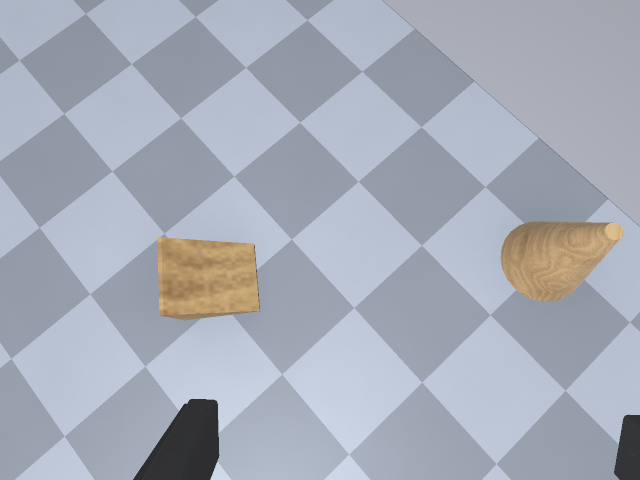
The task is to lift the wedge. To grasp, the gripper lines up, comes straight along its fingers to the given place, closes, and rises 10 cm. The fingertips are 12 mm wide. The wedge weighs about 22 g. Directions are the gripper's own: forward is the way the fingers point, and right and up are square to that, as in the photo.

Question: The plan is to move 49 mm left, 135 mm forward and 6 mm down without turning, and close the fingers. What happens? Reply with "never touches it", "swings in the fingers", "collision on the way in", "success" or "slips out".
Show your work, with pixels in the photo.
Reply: Open fingertips: [195, 279] and [360, 284]
Their height above the table: 18 mm
Way in: a finger hits the wedge at [163, 305].
Answer: collision on the way in
